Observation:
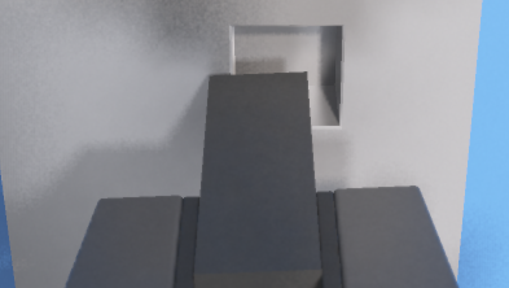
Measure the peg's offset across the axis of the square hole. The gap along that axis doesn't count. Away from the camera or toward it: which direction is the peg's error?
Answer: Away from the camera.
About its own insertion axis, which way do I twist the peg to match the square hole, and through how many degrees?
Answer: Clockwise, through 2 degrees.
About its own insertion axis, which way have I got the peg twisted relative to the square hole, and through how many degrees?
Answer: Counterclockwise, through 2 degrees.
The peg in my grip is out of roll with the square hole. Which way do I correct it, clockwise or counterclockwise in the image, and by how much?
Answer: Clockwise, by 2°.
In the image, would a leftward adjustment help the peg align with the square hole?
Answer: No
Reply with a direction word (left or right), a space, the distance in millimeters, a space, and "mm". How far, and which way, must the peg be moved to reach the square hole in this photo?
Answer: right 3 mm
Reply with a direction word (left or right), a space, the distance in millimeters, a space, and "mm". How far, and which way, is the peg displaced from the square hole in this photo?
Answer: left 3 mm
